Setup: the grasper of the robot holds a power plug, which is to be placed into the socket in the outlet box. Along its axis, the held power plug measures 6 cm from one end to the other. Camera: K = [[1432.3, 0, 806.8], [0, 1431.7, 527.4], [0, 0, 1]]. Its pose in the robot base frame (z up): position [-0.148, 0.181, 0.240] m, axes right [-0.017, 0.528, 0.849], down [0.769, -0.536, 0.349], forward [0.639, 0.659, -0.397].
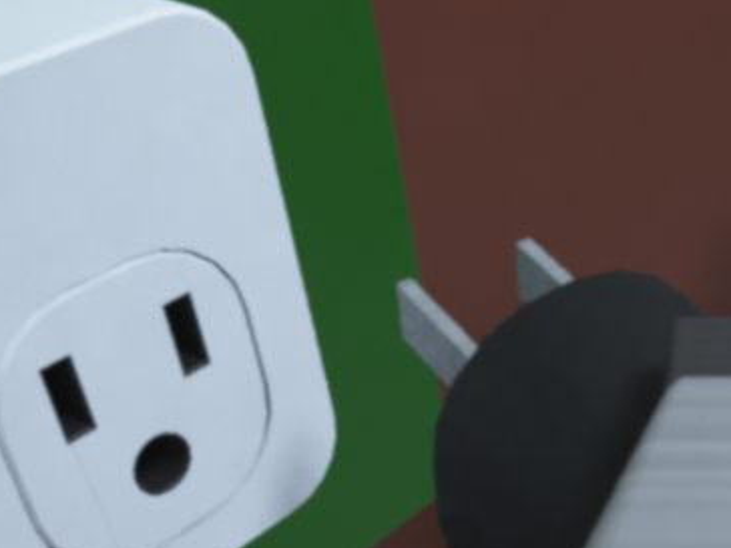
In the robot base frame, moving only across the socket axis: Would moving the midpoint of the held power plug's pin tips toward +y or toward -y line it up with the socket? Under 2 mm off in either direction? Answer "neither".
-y

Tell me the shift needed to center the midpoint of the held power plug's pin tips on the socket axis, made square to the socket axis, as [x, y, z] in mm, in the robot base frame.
[1.7, -25.5, 0.0]

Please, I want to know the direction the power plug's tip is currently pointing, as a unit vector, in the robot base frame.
[-0.13, 0.31, -0.94]

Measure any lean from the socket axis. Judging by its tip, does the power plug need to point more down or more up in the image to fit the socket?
down

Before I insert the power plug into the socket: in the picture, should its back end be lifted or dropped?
Lifted

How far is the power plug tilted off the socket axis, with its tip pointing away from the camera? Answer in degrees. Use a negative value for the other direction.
7.5

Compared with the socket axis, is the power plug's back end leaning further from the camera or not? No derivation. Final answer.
No

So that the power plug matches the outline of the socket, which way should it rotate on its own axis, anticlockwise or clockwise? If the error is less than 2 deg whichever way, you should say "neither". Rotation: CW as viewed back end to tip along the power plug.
neither

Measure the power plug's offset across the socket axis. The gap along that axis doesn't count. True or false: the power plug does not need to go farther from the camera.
True

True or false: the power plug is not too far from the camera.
False

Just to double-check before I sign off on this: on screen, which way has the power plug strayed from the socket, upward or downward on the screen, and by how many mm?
Upward, 19.6 mm

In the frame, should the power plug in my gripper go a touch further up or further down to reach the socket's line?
down

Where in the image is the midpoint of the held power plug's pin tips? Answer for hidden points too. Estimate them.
(468, 327)

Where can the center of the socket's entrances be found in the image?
(145, 413)

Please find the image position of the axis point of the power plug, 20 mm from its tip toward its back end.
(580, 441)

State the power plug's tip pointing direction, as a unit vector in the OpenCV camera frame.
[-0.63, -0.59, 0.50]

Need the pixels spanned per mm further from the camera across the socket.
8.8

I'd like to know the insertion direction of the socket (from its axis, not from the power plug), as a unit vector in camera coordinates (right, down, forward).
[-0.85, -0.35, 0.40]

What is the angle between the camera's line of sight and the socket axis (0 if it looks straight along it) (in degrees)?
42.3 deg

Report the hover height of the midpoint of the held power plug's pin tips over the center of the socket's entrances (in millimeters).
16.7 mm

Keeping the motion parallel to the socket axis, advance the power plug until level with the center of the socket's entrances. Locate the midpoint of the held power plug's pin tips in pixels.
(346, 280)
